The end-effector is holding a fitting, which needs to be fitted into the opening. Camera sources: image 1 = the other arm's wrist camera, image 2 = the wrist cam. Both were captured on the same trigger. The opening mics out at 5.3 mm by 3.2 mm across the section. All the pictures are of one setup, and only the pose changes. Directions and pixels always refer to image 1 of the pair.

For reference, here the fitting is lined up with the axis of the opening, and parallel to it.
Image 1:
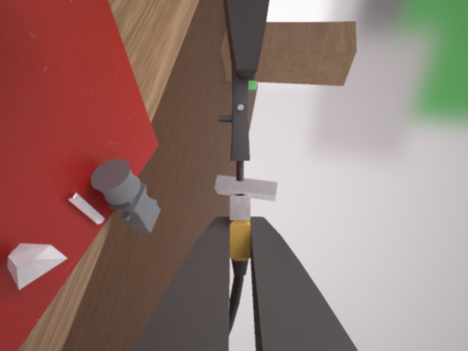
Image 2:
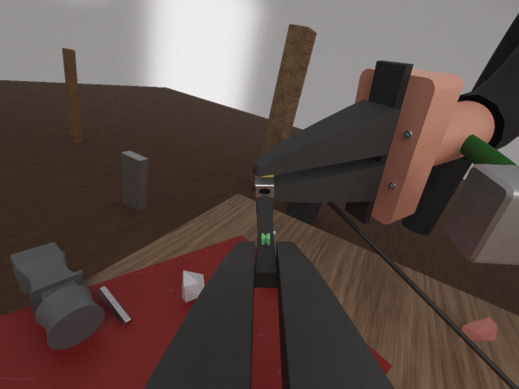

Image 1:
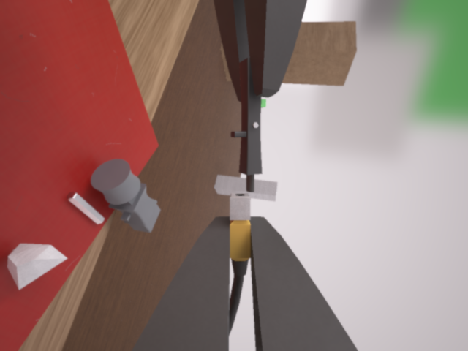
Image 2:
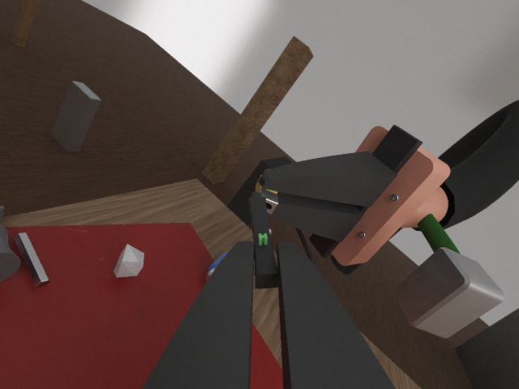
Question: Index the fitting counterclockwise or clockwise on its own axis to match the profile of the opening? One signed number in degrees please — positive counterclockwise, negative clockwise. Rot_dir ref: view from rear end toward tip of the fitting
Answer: -24
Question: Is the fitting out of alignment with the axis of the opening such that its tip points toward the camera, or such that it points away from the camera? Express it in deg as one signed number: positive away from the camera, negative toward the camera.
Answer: +6
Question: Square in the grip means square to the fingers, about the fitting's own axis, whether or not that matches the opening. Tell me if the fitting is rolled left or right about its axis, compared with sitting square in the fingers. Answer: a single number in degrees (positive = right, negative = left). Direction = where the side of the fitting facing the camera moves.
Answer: 0
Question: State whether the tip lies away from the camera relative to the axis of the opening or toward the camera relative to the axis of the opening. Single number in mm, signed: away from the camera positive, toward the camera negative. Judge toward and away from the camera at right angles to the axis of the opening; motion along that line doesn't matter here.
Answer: +7.7
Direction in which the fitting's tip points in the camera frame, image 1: [0.00, 0.99, 0.16]

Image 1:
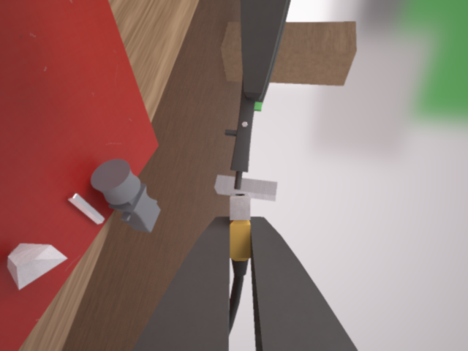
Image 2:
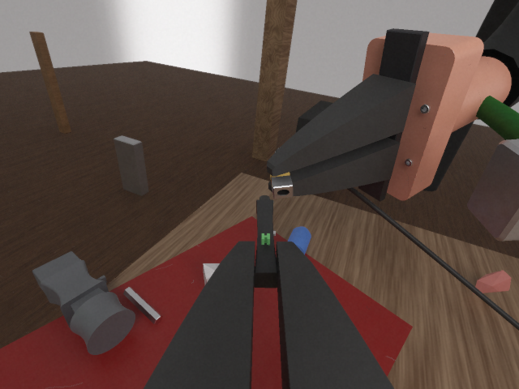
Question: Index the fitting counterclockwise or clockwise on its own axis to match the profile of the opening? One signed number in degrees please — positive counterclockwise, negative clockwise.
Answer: +6
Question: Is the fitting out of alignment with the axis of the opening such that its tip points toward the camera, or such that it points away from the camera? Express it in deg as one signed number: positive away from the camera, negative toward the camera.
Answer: -3
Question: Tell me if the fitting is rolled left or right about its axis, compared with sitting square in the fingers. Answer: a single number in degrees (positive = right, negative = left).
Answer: 0
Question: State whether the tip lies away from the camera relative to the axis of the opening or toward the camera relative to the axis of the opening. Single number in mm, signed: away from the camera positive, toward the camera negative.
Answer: +9.0
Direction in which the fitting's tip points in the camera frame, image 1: [-0.13, 0.99, 0.00]

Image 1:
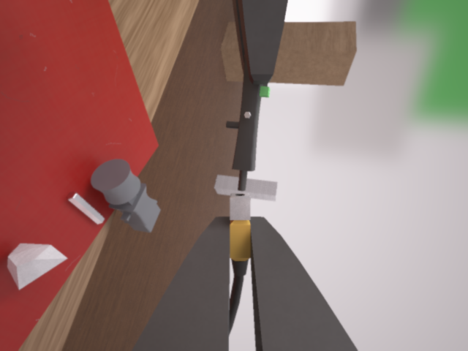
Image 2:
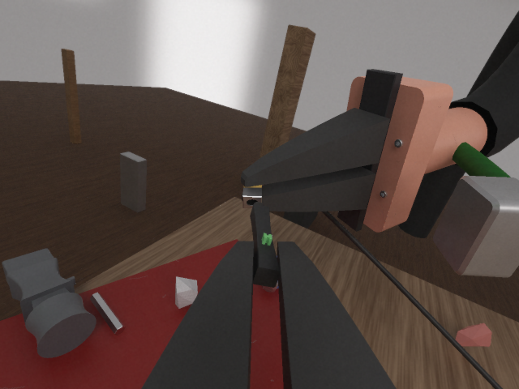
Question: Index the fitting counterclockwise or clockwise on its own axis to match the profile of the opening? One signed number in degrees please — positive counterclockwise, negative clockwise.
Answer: +15
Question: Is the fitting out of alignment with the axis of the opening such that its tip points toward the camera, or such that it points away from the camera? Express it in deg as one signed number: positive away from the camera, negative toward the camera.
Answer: +3
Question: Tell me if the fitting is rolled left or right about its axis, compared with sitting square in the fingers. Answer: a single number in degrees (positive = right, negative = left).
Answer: -15
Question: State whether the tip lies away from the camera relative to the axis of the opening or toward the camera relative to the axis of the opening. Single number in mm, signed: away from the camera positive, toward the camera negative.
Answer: -3.1
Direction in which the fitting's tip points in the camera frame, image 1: [-0.10, 0.99, 0.12]

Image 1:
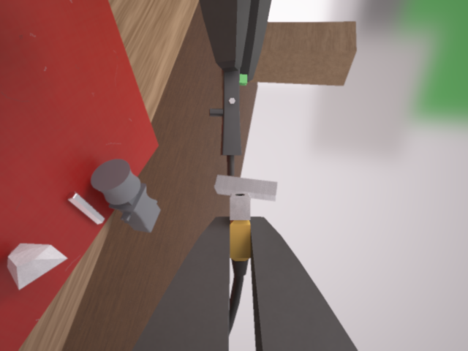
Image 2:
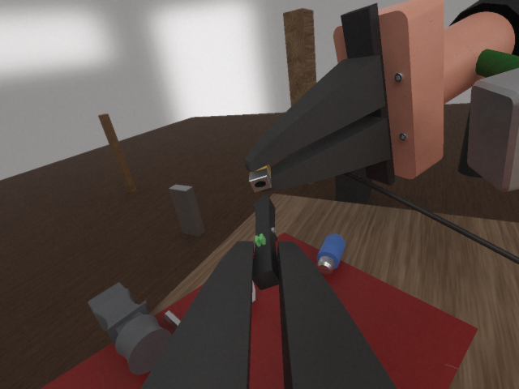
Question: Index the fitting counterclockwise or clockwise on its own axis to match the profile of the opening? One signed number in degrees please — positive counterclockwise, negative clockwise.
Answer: -8
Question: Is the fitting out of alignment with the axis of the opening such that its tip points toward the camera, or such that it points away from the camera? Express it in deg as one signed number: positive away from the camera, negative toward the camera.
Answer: 0
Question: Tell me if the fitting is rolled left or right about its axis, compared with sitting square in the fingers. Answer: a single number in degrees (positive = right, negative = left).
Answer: +28
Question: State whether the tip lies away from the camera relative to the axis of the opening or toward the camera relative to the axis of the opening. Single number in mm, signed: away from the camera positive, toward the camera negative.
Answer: -1.1
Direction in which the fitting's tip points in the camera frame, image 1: [0.00, 1.00, 0.06]

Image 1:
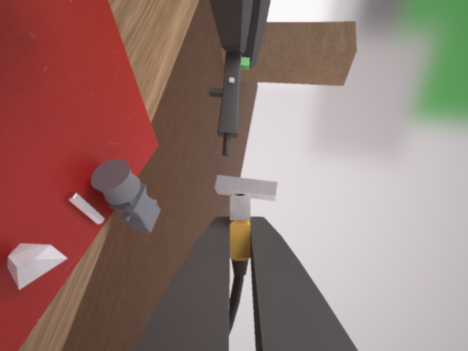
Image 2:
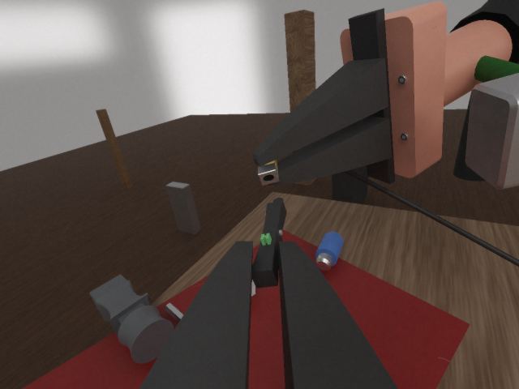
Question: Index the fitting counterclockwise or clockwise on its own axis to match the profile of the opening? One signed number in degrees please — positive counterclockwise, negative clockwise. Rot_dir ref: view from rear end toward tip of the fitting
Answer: -1
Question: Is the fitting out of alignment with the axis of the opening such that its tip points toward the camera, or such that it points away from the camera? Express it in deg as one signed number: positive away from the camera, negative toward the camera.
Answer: -7
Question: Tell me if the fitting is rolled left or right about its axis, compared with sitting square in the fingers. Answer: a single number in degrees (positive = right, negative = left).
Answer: +19
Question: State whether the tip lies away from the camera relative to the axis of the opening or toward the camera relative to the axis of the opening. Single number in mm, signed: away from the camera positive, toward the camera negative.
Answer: -3.0
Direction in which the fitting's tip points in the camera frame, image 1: [-0.08, 0.99, -0.07]
